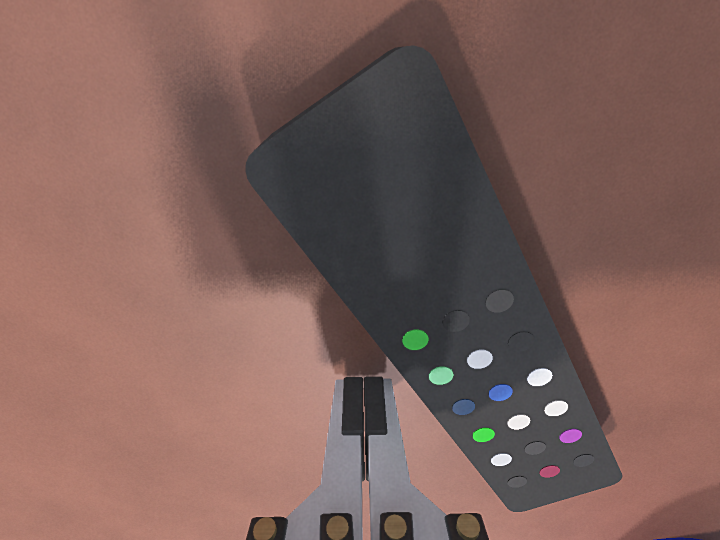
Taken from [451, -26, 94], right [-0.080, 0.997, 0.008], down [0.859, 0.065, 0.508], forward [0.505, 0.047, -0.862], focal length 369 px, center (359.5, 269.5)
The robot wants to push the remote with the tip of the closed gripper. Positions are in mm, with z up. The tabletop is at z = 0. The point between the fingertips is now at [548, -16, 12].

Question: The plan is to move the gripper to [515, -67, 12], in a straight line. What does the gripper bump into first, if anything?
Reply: Nothing
